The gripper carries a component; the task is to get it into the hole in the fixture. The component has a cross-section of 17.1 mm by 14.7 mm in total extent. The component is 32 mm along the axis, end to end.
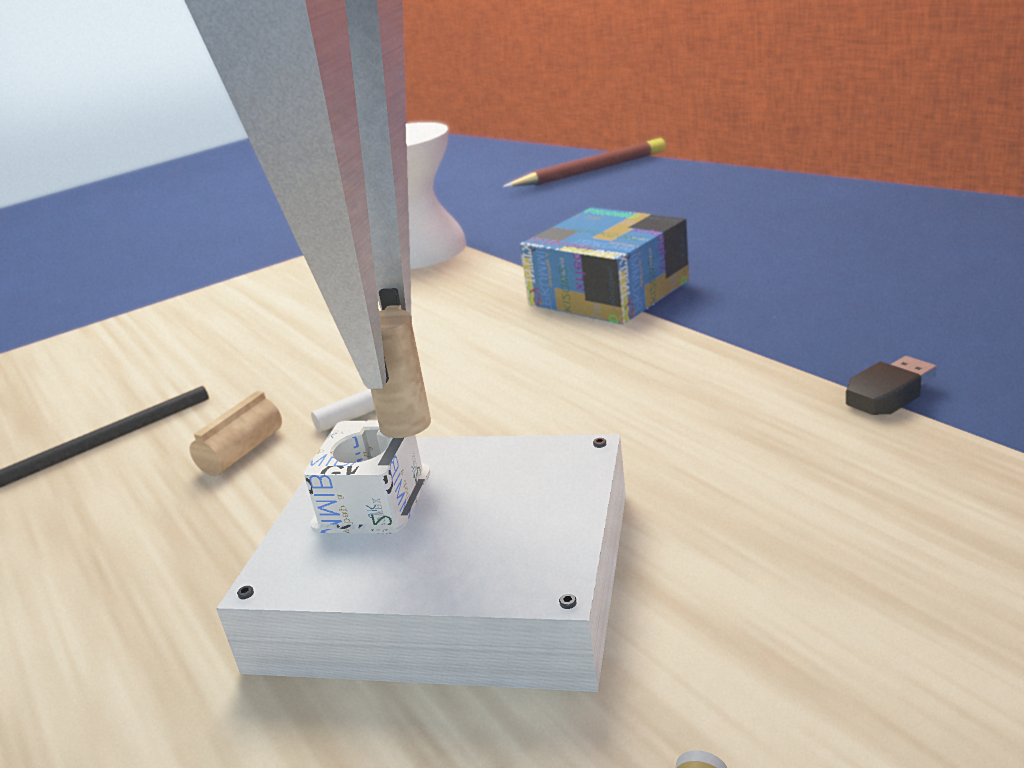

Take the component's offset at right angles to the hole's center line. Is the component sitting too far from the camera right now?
Yes

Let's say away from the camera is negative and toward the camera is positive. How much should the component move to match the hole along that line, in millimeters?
+6 mm

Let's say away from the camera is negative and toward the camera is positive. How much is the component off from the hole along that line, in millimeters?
-6 mm

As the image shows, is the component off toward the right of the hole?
Yes

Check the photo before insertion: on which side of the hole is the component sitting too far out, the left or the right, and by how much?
The right, 14 mm
